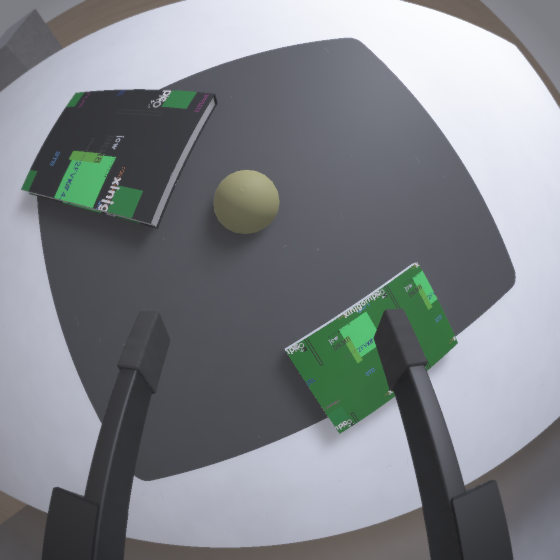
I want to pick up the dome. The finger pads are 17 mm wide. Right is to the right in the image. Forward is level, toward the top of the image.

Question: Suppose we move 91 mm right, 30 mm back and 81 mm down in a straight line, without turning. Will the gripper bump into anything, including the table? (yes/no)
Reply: no
